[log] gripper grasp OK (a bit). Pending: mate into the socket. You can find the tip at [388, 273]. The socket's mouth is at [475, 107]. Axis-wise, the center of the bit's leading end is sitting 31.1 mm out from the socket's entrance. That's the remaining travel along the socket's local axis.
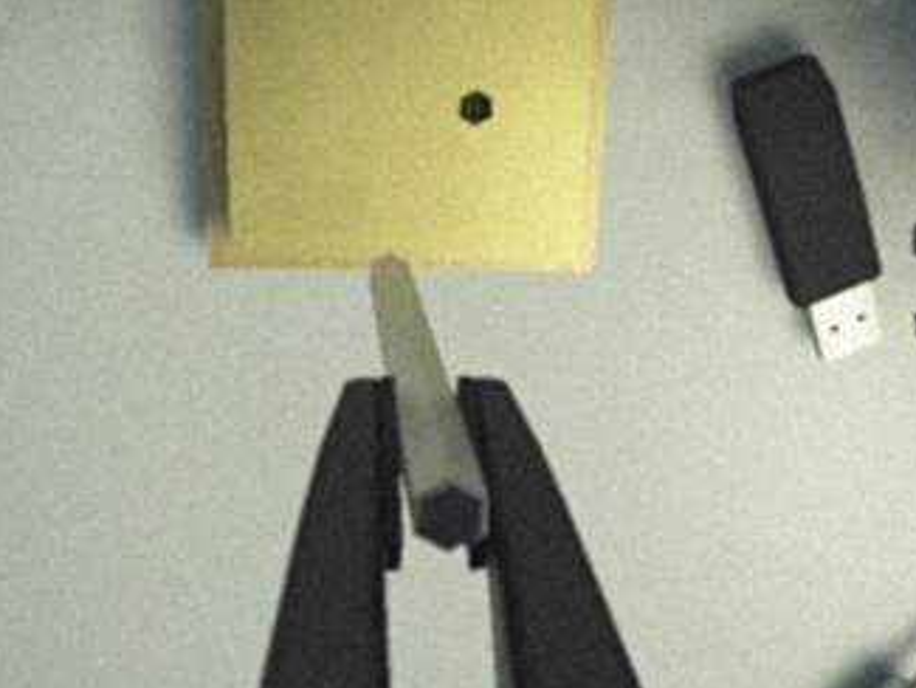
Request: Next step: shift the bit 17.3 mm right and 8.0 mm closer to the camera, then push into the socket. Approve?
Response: Not yet. Tilt the bit's rear end 3 degrees left and 7 degrees farther from the camera, pivoting on its tip. Then make that move, and guide it straight in.
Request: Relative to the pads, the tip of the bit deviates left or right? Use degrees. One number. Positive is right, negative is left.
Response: 0
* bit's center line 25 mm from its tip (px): [403, 331]
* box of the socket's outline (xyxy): [458, 89, 493, 125]
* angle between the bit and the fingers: 29 degrees
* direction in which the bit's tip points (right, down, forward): [0.00, -0.31, 0.95]
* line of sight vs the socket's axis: 14 degrees
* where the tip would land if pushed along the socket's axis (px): [377, 197]
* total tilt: 8 degrees
